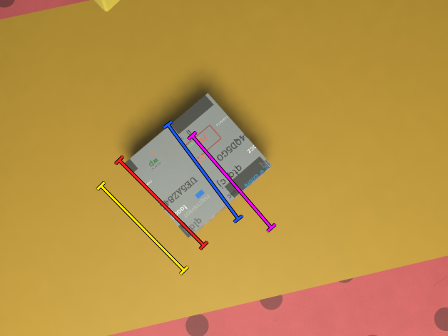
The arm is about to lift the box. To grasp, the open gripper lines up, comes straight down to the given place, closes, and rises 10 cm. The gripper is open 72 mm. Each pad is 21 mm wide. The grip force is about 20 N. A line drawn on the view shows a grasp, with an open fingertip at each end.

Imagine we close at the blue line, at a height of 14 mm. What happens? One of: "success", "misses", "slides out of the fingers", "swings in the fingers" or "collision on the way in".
success
